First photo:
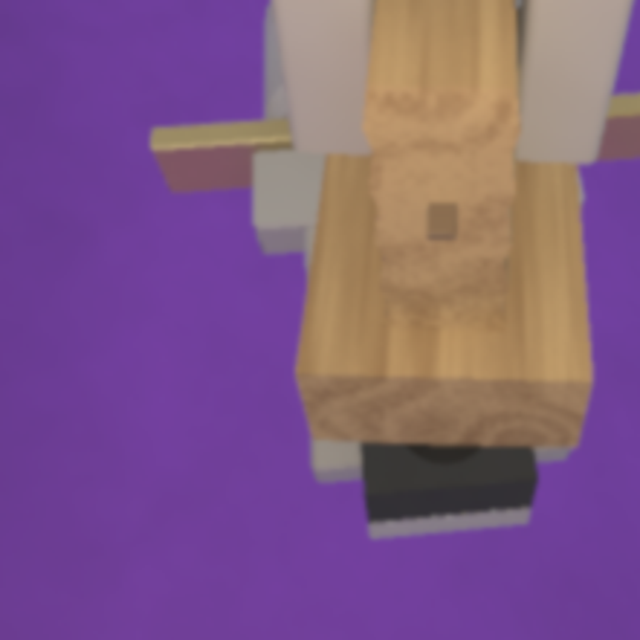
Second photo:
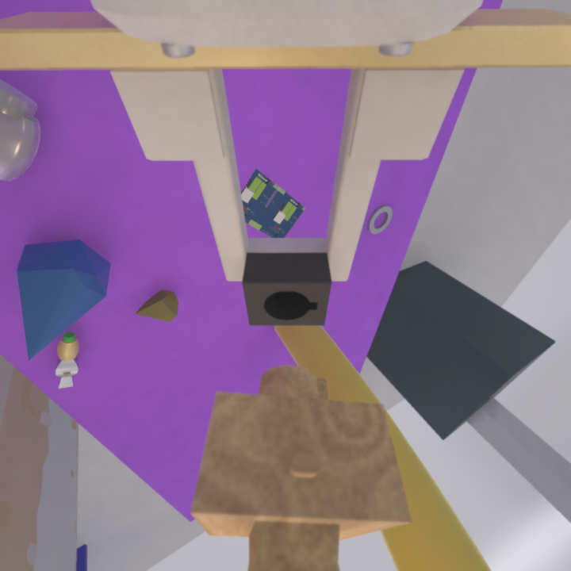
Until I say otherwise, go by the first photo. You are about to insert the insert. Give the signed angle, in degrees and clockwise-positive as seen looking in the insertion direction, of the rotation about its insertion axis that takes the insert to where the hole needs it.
-8°
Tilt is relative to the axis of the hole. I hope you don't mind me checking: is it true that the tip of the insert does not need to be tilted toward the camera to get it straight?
Yes
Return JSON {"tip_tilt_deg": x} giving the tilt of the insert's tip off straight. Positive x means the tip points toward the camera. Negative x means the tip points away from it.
{"tip_tilt_deg": 3}
